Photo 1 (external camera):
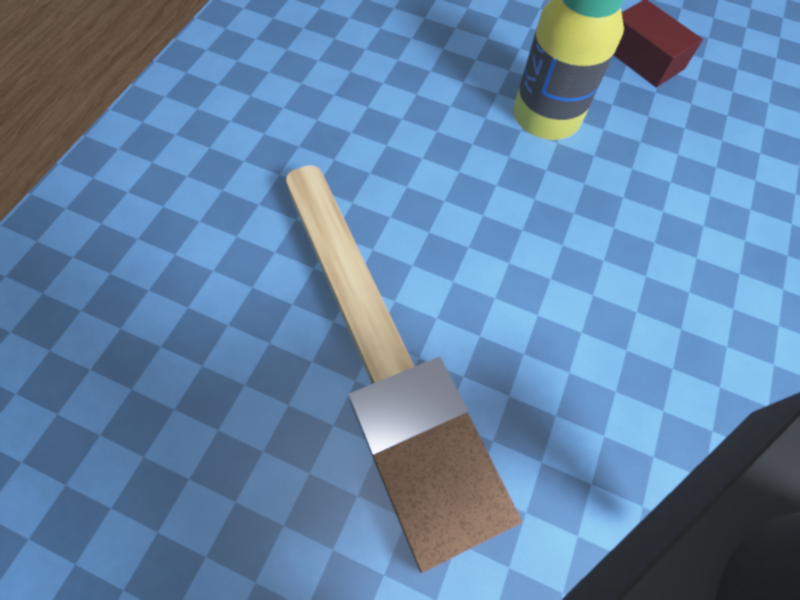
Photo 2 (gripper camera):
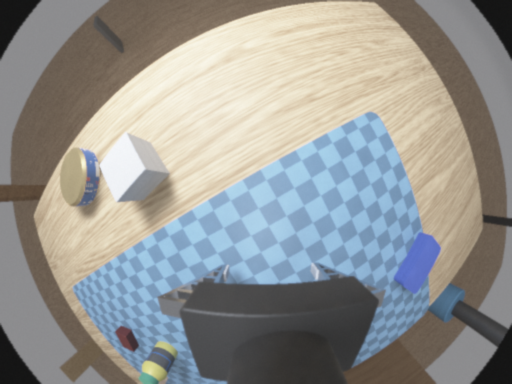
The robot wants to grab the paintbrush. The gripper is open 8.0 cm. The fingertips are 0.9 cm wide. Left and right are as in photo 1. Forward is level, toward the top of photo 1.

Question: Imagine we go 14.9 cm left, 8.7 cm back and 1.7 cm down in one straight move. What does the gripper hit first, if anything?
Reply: The bar of soap
